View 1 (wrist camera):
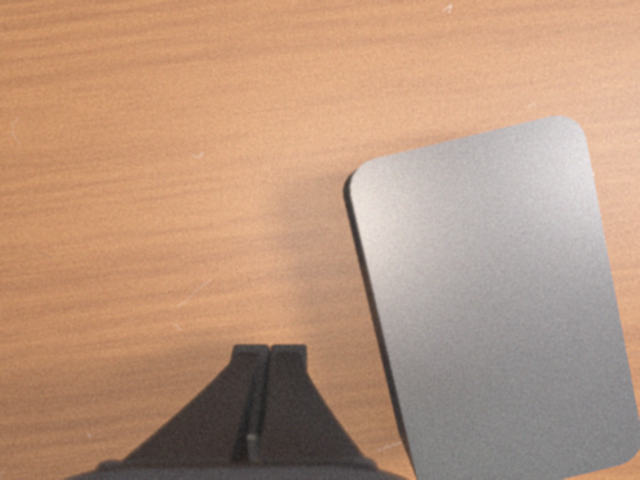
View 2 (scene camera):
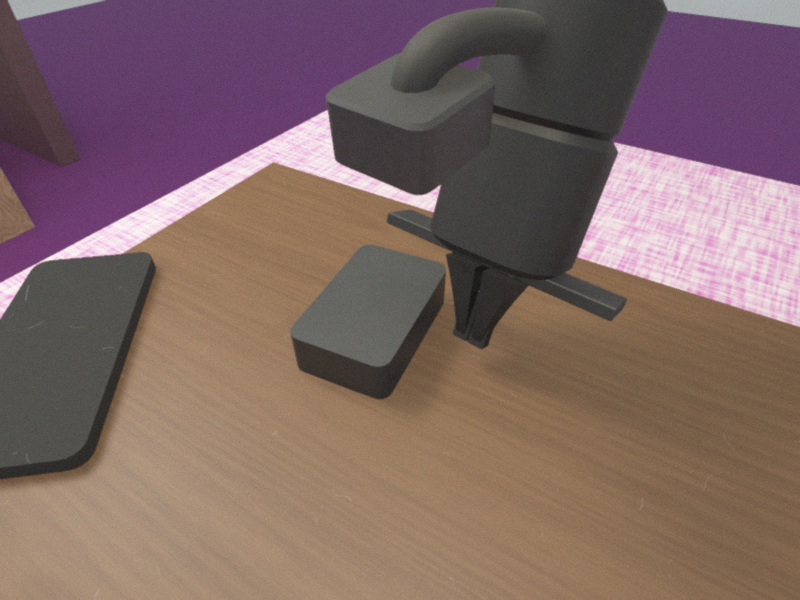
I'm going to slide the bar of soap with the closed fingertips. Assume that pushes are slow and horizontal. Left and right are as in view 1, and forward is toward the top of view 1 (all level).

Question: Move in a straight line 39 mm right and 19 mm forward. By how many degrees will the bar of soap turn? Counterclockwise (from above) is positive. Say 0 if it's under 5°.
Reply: -14

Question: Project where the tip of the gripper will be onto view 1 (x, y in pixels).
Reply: (422, 279)

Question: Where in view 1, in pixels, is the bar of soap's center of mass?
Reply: (480, 305)

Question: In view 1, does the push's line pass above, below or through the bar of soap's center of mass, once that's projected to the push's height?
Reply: Above it

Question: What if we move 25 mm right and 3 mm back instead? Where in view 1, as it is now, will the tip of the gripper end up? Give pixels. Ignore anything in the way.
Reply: (368, 366)

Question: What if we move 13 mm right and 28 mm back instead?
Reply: (323, 460)

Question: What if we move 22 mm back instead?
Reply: (271, 437)

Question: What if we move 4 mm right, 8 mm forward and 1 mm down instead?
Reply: (285, 323)
